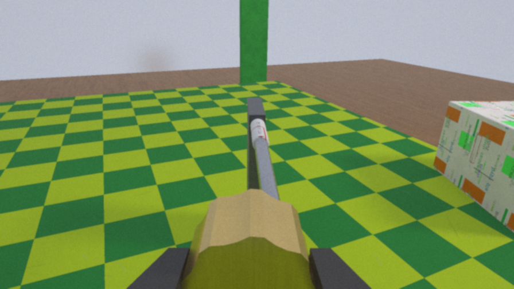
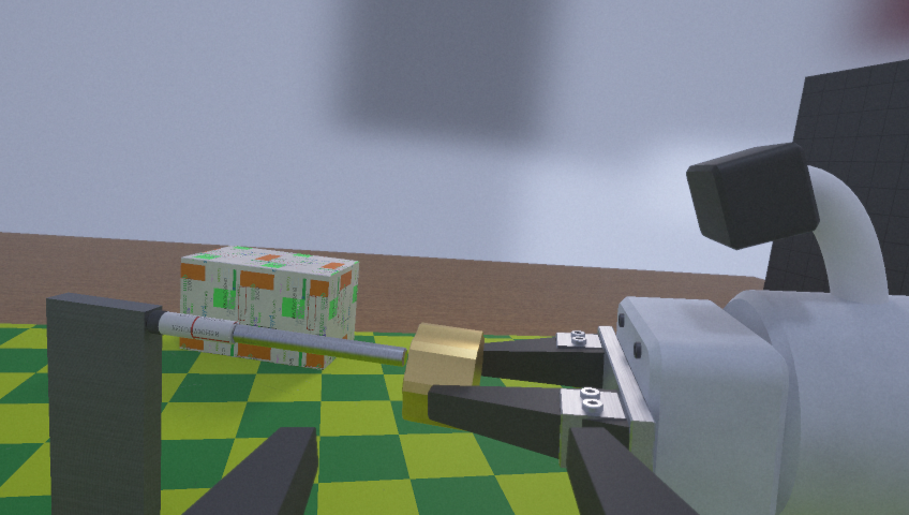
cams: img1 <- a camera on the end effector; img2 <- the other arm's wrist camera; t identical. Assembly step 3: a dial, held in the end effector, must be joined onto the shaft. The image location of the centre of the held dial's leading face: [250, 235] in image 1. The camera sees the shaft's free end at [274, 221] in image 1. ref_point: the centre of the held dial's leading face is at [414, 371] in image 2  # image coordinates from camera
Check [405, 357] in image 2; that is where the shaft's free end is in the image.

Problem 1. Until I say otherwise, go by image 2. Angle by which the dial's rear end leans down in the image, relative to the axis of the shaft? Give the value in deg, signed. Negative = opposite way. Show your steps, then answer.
Leading end at [414, 371]
20 mm back along its center line: [470, 380]
If it were straight, that would be at [470, 379]
The difference has a component of 0.9 px down in the image
At about 2.94 px/mm, that's 0.9 / 2.94 = 0.3 mm
Its rear end leans asin(0.3 / 20) = 1° that way, so its leading end points up in the image
Answer: 1

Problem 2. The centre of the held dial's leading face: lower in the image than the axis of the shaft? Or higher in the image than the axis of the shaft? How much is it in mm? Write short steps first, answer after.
Leading end at [414, 371], shaft at [405, 357]
Gap along the axis ≈ 5.2 mm
Pushed straight on, it lands at [400, 369]
Its miss has a component of 12.5 px down in the image
Scale that way ≈ 2.82 px/mm
Offset = 12.5 / 2.82 = 4.4 mm
Answer: Lower, 4.4 mm

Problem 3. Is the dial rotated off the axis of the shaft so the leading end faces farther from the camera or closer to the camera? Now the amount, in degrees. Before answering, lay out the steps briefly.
If it were straight, the dial would be seen about 81° from end-on
It's seen about 79° from end-on
Its rear end leans 81 - 79 = 2° closer to the camera, so its leading end points farther from the camera
Answer: Farther, 2 degrees

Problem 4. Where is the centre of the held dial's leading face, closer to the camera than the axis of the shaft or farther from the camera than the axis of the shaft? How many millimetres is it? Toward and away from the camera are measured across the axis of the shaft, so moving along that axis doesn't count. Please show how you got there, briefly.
Image 2: leading end at [414, 371], shaft at [405, 357]
Image 1: leading end at [250, 235], shaft at [274, 221]
Let g be the gap along the axis, d the offset away from image 2's camera, and s the offset downward in image 2
s ≈ 4.4 mm
In image 2 it looks 3.9 mm out along the axis: 0.98 g + 0.18 d = 3.9
In image 1 it looks -8.4 mm across the axis (right is positive): 0.85 d - 0.52 s = -8.4
Solving: g = 5.3 mm, d = -7.2 mm
Answer: Closer, 7.2 mm
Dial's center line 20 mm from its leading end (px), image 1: [249, 284]
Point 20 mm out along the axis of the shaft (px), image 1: [281, 264]
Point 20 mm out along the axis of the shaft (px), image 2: [459, 365]
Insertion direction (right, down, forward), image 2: [-0.99, -0.12, 0.11]
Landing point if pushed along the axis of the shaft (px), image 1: [249, 225]

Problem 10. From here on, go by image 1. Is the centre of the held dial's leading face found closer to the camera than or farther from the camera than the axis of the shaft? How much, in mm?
Farther, 0.6 mm
